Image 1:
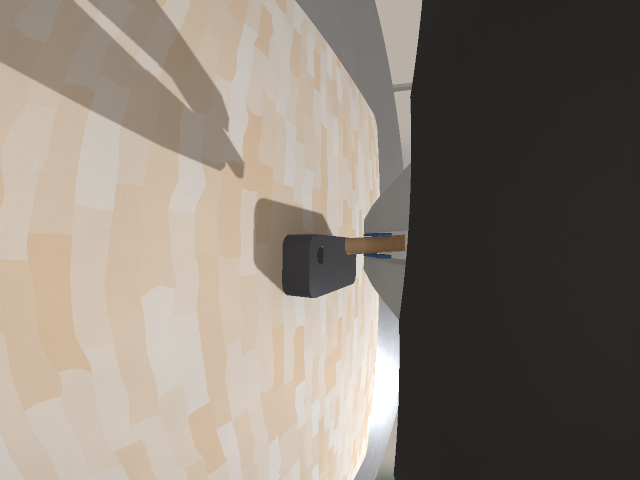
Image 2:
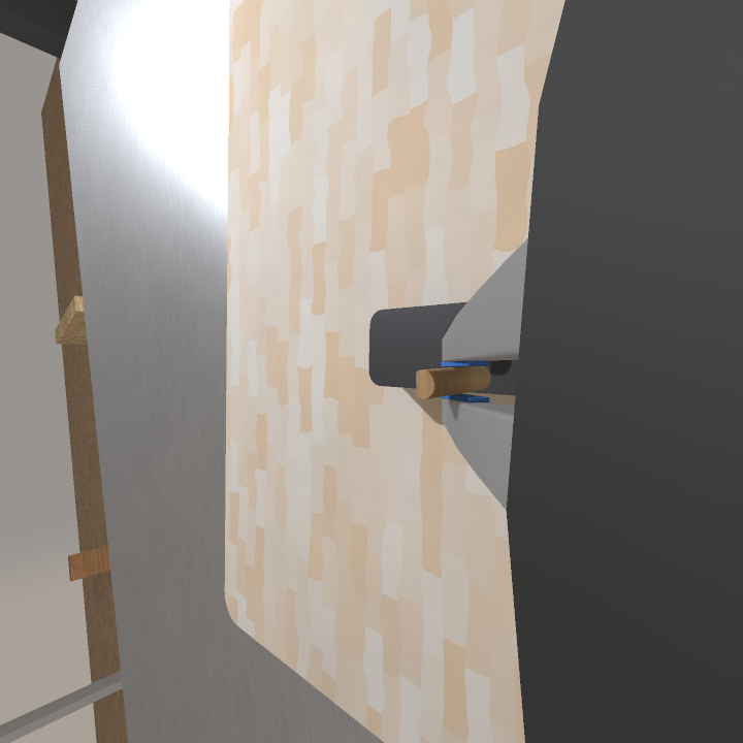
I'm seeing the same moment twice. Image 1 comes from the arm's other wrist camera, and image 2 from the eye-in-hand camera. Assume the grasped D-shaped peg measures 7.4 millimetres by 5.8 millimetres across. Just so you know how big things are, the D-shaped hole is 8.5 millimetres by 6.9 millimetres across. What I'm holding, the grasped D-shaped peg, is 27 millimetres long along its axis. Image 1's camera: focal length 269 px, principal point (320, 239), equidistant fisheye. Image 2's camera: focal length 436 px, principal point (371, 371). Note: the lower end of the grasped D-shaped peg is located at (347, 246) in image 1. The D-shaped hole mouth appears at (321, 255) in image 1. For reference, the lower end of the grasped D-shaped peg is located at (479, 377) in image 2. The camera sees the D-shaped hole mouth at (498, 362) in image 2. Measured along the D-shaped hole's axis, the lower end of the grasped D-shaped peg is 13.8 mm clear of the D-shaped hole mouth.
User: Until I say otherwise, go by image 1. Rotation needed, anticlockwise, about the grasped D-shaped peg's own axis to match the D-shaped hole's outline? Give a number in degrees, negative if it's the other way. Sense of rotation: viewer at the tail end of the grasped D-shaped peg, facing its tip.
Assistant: -2

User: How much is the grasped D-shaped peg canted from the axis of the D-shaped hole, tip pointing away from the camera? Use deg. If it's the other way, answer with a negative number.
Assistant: -1

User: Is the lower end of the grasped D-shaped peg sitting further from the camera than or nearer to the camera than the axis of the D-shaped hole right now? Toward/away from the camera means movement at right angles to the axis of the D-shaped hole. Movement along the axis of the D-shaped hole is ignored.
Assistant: Nearer

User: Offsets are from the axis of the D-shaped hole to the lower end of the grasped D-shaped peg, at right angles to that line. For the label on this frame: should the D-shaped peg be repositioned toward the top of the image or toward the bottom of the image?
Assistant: Bottom

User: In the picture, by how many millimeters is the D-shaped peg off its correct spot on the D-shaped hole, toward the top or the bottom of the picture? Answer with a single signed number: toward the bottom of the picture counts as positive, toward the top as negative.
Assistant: -4.4 mm

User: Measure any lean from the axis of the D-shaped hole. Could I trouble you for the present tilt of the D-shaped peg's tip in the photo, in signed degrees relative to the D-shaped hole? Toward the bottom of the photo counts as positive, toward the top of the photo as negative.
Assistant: +3°

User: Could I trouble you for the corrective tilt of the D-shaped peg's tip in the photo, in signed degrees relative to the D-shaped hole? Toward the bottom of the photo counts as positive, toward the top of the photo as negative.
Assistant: -3°

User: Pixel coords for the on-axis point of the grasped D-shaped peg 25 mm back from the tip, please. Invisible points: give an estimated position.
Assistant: (401, 243)

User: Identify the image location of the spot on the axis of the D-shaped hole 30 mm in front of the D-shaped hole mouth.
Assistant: (382, 256)

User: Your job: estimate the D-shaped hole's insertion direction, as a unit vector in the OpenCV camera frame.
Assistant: [-0.91, 0.00, 0.42]

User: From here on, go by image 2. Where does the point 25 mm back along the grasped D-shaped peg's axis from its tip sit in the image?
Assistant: (427, 384)

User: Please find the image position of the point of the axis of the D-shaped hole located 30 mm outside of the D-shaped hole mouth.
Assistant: (445, 361)

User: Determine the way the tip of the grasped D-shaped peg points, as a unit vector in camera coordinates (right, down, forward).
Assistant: [0.70, -0.06, 0.71]

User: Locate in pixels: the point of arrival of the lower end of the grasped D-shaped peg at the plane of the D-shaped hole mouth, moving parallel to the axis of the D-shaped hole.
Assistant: (501, 377)

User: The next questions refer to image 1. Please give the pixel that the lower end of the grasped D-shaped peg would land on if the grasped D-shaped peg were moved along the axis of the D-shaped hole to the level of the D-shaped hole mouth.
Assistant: (320, 246)

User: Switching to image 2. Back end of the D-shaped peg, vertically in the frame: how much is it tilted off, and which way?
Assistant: 3°, down
